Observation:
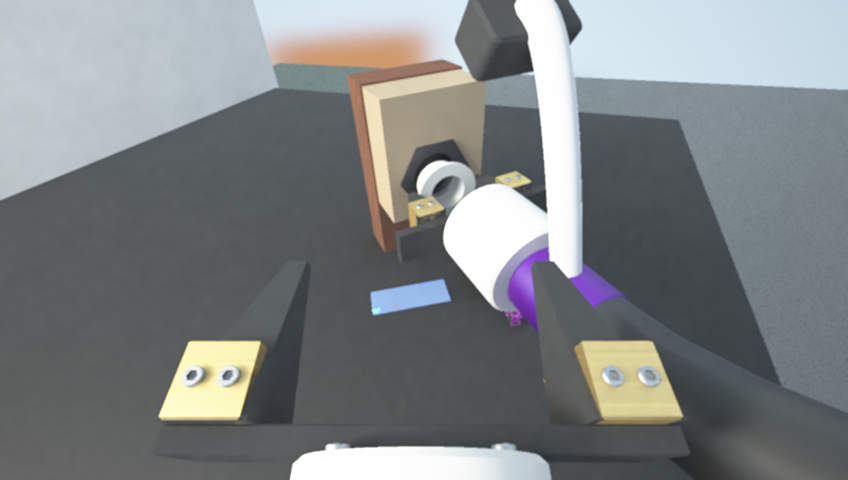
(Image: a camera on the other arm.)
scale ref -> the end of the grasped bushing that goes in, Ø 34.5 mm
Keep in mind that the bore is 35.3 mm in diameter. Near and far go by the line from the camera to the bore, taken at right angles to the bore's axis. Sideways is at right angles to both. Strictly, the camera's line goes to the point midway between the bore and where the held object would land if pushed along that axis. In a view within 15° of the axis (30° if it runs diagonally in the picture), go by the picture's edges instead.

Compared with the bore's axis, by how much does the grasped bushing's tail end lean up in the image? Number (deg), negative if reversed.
-2
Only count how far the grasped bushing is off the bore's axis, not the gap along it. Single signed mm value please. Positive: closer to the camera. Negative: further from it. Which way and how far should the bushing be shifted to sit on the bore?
-2.4
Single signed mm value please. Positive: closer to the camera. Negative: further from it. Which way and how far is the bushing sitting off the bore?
2.4
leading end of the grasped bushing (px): [437, 181]
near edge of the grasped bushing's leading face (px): [424, 169]
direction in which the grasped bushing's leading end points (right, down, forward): [-0.39, -0.55, 0.74]
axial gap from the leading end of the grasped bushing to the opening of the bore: 8.8 mm
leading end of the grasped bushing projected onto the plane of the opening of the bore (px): [432, 176]
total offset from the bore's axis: 3.6 mm
